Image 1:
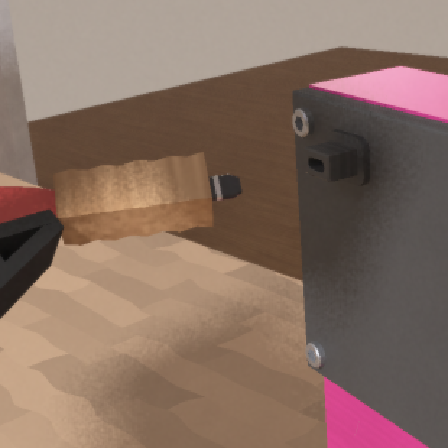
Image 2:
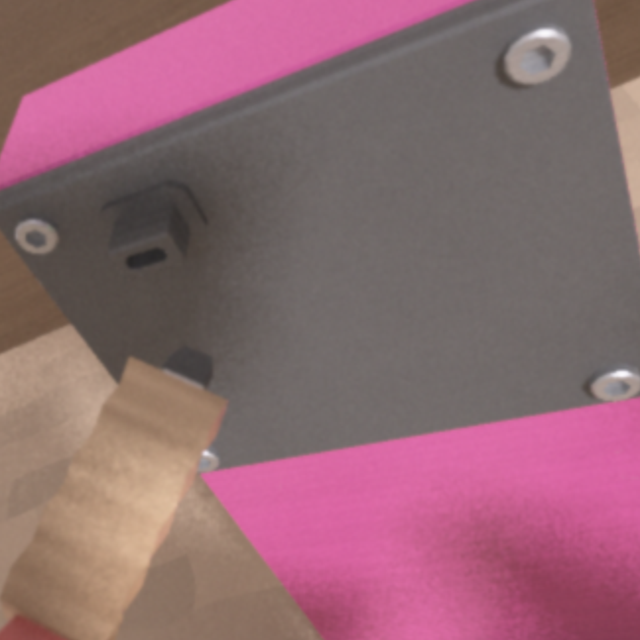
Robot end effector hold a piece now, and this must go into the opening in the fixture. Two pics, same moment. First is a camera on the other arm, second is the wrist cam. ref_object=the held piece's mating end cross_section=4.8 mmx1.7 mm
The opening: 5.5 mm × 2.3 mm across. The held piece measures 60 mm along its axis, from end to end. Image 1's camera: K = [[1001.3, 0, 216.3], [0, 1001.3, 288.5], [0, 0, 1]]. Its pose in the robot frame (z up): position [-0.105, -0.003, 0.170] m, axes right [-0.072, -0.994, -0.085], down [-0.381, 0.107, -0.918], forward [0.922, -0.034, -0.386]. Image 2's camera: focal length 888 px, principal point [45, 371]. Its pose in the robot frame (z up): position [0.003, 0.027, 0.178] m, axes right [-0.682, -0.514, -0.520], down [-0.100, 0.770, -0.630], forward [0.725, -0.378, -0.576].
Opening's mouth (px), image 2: [145, 259]
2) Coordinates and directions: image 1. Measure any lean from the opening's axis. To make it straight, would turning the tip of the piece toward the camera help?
No
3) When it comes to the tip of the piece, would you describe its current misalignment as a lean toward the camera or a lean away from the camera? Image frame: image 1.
Toward
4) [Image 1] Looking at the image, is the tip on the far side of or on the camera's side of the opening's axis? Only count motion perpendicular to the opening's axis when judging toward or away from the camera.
Camera's side
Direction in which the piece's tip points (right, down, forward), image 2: [0.48, -0.79, 0.40]
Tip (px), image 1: [240, 185]
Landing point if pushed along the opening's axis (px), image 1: [346, 159]
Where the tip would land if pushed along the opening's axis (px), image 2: [213, 214]
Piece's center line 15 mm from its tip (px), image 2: [130, 480]
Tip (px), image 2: [197, 353]
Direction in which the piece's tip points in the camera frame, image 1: [0.99, -0.14, 0.06]
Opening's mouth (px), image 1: [315, 164]
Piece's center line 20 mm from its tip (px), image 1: [122, 201]
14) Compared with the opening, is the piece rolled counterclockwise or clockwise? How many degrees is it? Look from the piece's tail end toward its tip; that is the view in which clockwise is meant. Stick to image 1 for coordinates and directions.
35 degrees clockwise
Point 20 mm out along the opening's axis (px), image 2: [123, 382]
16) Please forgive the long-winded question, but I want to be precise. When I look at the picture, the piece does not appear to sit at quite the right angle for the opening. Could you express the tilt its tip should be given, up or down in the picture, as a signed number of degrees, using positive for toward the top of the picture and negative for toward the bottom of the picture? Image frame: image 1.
+6°
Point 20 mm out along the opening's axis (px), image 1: [221, 187]
